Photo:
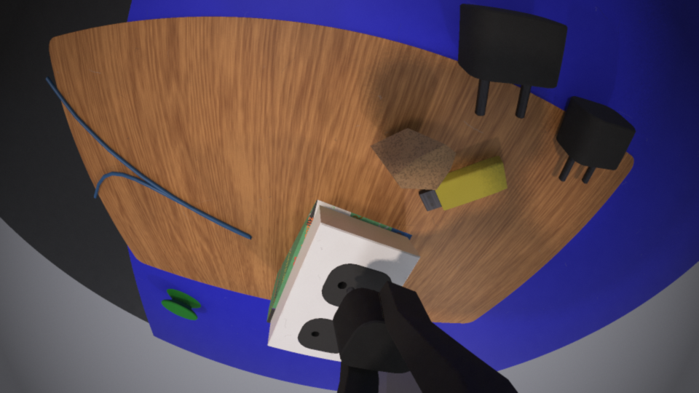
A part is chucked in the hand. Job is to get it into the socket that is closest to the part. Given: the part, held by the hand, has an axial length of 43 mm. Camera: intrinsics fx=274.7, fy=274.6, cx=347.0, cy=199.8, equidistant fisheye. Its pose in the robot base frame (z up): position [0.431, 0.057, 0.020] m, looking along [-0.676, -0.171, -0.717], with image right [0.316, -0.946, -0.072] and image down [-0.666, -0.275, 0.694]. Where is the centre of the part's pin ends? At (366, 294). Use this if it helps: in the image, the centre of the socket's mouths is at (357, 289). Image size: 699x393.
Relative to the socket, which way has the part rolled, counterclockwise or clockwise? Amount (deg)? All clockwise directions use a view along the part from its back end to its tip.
Clockwise, 2°
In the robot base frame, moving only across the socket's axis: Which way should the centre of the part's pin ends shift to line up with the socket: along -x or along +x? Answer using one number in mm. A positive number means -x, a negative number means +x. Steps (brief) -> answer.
Move right ≈ -4.0 mm, along [0.45, -0.85, -0.27]
Move to the far side ≈ 4.8 mm, along [-0.77, -0.52, 0.36]
x: -4.0 × 0.45 + 4.8 × -0.77 = -5.5 mm
Answer: 5.5
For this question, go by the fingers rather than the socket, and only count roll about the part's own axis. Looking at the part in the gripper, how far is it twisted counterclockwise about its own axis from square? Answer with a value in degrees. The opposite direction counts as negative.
0
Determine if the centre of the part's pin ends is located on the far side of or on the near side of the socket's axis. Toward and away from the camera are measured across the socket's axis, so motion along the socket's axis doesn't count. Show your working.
Tip at (366, 294), socket at (357, 289)
Gap along the axis ≈ 12.1 mm
Pushed straight in, it lands at (362, 281)
Its miss has a component of 6.5 px to the near side
Scale that way ≈ 1.35 px/mm
Offset = 6.5 / 1.35 = 4.8 mm
Answer: Near side
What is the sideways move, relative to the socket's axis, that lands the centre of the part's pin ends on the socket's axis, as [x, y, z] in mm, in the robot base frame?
[-5.6, 0.9, 2.8]
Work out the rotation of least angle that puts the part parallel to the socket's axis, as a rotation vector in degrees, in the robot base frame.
[-1, -6, 0]
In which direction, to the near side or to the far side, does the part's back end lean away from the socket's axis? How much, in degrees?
Near side, 5°
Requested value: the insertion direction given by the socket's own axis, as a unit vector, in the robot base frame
[-0.45, 0.05, -0.89]
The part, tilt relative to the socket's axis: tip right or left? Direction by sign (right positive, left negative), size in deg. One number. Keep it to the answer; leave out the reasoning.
-4
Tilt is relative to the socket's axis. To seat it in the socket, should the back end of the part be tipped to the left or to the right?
left
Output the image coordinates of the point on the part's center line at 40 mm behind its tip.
(388, 346)
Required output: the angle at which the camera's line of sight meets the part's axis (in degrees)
36°
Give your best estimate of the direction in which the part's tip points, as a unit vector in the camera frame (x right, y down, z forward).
[-0.16, -0.24, 0.96]
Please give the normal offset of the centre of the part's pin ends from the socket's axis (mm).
6.3 mm
